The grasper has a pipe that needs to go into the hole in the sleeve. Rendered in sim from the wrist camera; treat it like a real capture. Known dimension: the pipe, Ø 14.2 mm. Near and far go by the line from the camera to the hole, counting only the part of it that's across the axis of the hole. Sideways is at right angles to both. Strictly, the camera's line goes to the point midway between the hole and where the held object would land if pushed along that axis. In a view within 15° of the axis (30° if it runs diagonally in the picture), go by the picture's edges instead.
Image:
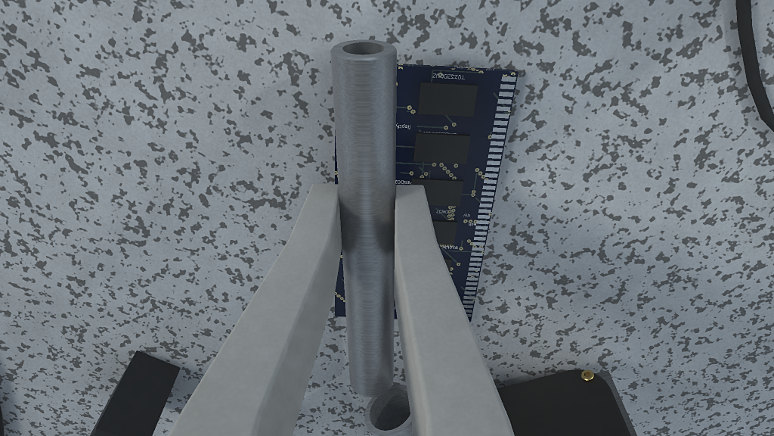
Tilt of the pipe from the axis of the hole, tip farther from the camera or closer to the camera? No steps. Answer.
Farther

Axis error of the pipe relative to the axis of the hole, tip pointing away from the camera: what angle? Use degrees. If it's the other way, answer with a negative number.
11

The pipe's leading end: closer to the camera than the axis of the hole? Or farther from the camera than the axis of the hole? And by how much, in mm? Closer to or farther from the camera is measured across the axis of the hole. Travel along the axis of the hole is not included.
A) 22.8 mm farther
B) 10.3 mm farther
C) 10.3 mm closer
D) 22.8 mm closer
B

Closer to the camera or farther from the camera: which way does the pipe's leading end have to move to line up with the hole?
Closer

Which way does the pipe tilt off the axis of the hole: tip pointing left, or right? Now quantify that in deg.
Left, 20°

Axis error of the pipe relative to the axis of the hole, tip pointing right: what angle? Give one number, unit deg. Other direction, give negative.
-20

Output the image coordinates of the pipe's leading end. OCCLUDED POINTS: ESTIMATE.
x=371, y=378

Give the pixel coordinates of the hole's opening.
x=391, y=409

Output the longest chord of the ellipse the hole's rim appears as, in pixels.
48 px

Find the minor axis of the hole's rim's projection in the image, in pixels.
36 px

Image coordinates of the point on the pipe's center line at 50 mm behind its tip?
x=368, y=257

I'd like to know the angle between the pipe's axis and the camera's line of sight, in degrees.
39°

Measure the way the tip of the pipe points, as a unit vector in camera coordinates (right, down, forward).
[0.00, 0.83, 0.55]

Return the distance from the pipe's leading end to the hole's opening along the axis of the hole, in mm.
5.2 mm

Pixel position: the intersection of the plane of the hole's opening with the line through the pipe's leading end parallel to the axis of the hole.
x=378, y=388

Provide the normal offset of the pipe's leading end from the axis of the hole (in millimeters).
10.3 mm
